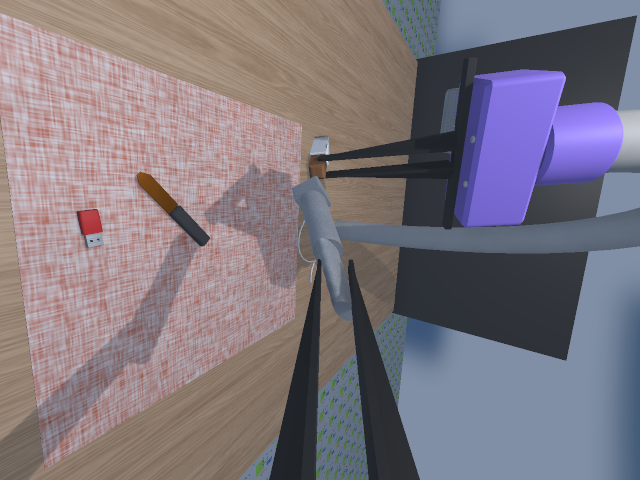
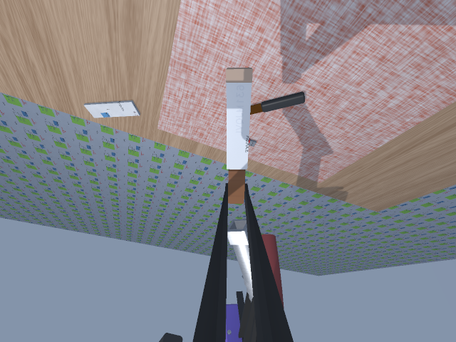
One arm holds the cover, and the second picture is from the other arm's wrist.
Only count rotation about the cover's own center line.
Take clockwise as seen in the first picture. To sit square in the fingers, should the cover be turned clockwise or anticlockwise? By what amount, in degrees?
24° clockwise
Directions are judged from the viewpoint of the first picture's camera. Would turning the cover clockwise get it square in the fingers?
Yes
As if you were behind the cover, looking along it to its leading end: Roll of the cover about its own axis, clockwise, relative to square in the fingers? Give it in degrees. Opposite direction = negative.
-24
